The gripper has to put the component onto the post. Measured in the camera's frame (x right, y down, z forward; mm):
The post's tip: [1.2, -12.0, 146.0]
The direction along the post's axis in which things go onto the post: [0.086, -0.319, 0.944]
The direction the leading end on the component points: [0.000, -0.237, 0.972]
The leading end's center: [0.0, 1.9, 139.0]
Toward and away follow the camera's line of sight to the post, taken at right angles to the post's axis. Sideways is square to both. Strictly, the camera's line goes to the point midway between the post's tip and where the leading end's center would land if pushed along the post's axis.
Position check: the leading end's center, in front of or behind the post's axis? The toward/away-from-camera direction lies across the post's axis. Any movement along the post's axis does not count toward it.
behind
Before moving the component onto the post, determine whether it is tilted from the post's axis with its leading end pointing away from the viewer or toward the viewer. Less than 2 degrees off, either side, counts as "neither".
away
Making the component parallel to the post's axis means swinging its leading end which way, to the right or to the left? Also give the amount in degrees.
right, 3 degrees
